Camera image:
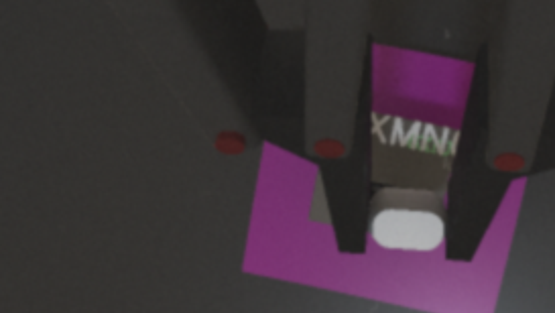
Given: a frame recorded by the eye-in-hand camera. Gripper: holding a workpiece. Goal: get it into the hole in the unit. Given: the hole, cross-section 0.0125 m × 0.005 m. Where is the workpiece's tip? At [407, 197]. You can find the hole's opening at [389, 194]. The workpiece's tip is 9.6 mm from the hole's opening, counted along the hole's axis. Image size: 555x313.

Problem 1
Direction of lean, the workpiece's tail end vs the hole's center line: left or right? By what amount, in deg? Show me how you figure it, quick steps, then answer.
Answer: Tip at [407, 197]
30 mm back along its center line: [408, 228]
If it were straight, that would be at [395, 202]
The difference has a component of 12.8 px right
At about 5.03 px/mm, that's 12.8 / 5.03 = 2.5 mm
Its tail end leans asin(2.5 / 30) = 5° that way, so its tip points left
Final answer: Right, 5°

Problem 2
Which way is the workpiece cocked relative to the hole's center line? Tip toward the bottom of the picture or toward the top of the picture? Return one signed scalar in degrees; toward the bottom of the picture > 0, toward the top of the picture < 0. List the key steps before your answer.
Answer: Tip at [407, 197]
30 mm back along its center line: [408, 228]
If it were straight, that would be at [395, 202]
The difference has a component of 26.2 px toward the bottom of the picture
At about 4.98 px/mm, that's 26.2 / 4.98 = 5.3 mm
Its tail end leans asin(5.3 / 30) = 10° that way, so its tip points toward the top of the picture
Final answer: -10

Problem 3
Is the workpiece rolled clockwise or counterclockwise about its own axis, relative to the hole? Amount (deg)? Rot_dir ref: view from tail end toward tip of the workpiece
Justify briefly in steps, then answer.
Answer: Across its tip, its midline runs from [382, 195] to [431, 199]
Matched to the hole, that would run from [382, 192] to [431, 202]
So it's rolled about 8° counterclockwise
Final answer: Counterclockwise, 8°

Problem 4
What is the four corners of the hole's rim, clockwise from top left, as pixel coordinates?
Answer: [367, 180], [415, 190], [411, 209], [363, 199]

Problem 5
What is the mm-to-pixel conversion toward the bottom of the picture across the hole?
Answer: 3.9

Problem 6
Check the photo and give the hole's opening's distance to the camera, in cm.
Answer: 17.7 cm

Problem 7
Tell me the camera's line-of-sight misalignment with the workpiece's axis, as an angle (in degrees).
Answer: 12°
